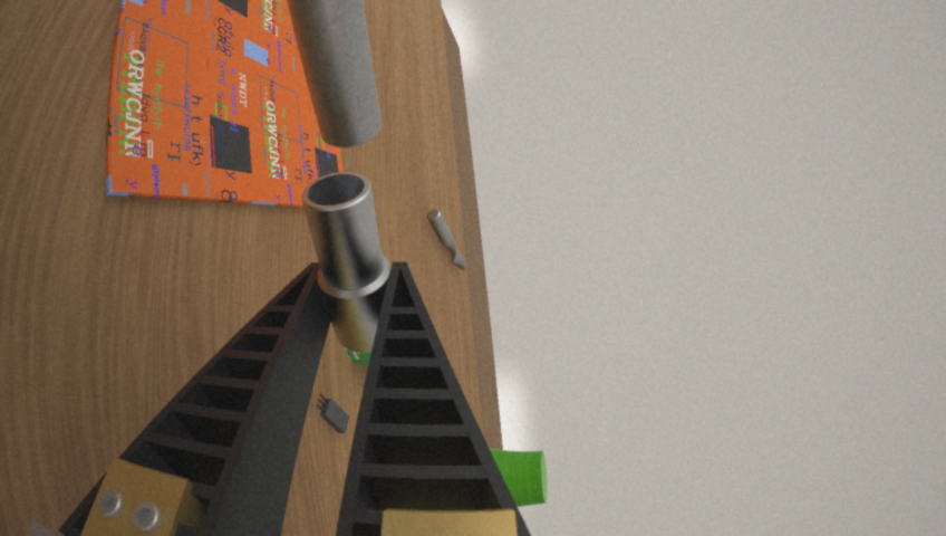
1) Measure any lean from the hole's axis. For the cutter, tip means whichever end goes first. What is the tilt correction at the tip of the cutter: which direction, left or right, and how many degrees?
Left, 4°

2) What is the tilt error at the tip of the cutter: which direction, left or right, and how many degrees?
Right, 4°

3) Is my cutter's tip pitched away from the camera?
Yes.

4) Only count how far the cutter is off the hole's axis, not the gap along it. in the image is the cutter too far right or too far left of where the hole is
too far right
